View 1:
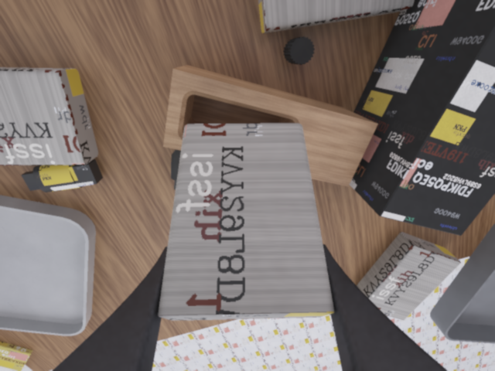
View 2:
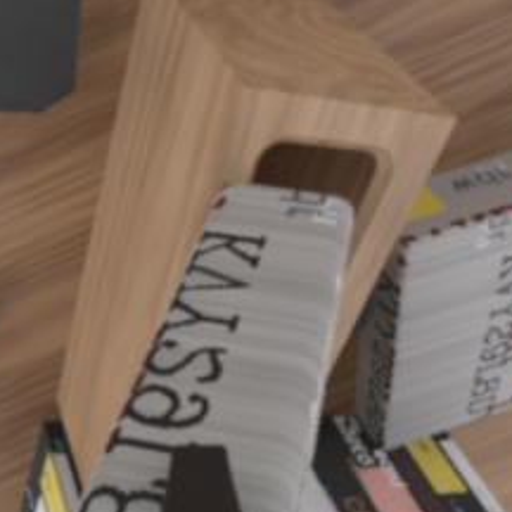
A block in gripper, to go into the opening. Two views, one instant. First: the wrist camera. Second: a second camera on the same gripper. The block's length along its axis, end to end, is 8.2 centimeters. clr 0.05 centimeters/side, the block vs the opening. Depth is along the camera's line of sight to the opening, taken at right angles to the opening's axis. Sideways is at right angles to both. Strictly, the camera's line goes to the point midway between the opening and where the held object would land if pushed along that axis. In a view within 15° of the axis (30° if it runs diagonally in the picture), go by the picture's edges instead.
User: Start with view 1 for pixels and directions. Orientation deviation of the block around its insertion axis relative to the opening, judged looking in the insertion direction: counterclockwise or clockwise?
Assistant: counterclockwise

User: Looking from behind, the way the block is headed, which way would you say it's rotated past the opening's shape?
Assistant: Counterclockwise.

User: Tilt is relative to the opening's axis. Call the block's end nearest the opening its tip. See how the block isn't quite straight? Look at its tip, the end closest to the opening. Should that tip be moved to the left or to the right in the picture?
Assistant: Left

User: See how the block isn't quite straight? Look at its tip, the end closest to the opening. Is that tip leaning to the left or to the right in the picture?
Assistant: Right

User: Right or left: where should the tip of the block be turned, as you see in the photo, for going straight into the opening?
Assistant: left

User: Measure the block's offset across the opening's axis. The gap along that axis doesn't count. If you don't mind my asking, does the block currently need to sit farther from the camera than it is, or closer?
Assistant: closer

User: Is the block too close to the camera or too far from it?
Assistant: Too far

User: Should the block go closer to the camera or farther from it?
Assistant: Closer

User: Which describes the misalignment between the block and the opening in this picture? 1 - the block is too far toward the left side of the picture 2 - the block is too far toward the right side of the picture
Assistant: 2

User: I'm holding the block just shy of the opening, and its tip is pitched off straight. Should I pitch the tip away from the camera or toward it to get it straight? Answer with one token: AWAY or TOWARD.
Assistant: AWAY

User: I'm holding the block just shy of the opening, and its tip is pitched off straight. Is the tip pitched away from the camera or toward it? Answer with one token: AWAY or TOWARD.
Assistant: TOWARD

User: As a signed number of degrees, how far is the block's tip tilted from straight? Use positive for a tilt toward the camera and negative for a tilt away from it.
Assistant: +32°
